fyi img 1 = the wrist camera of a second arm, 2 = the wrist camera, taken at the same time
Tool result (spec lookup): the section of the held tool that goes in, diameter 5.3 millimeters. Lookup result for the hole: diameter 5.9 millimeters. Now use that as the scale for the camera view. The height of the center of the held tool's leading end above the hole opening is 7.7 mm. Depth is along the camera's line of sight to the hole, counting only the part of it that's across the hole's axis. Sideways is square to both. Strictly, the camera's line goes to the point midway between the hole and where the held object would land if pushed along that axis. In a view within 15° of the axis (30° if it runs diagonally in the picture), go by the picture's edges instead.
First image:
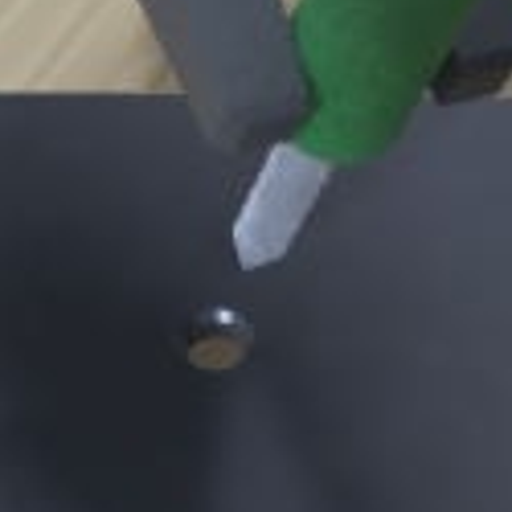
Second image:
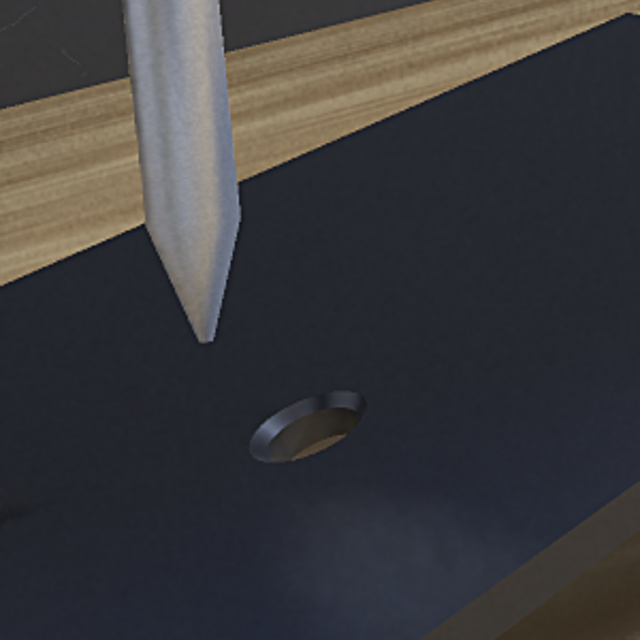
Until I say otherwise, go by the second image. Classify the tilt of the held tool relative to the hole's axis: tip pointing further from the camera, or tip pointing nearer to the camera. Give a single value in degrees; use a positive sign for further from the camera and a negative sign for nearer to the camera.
-16
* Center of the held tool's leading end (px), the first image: (246, 265)
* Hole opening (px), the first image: (215, 339)
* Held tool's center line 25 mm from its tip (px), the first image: (299, 163)
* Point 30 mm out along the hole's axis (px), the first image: (213, 119)
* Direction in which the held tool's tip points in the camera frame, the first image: [-0.23, 0.42, 0.88]
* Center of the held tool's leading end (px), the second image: (206, 341)
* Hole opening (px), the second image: (308, 425)
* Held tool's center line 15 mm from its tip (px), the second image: (182, 111)
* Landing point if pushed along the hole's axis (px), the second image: (252, 433)
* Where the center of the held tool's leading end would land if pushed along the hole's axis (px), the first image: (246, 319)
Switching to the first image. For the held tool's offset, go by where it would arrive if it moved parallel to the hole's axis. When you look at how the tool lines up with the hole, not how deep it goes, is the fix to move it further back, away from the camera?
No
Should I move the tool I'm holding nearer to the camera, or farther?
I should move it nearer.
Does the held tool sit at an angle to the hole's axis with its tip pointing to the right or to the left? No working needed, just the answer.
Left
